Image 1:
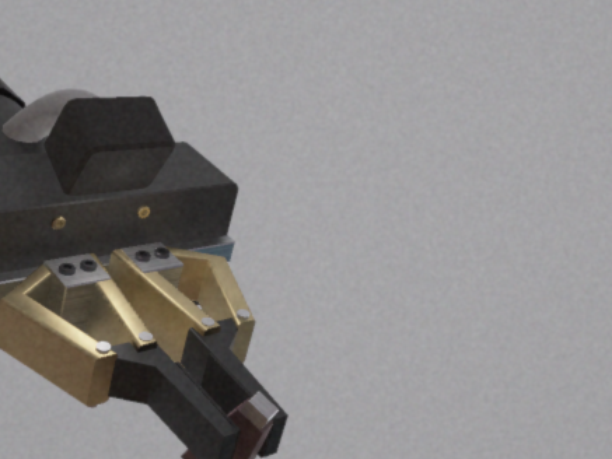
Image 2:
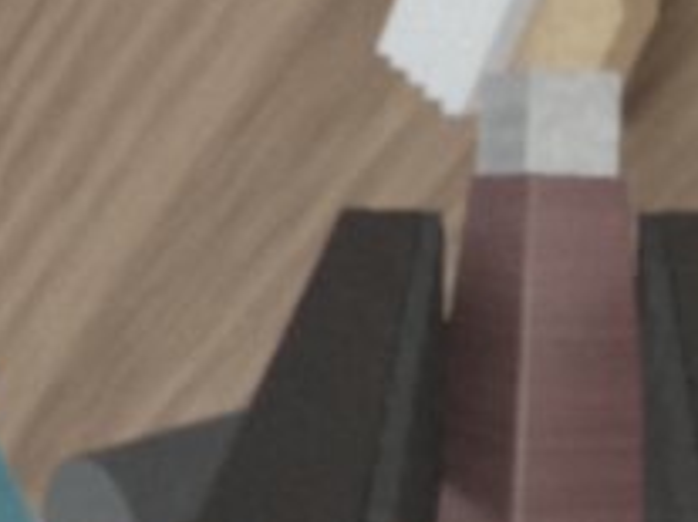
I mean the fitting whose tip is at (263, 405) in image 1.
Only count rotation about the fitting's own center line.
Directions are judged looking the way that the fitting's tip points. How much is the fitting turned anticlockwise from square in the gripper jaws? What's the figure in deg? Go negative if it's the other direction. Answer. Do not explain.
-22
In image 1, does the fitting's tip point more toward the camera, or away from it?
toward
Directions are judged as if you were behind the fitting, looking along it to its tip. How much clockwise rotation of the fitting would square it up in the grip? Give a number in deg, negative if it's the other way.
-22
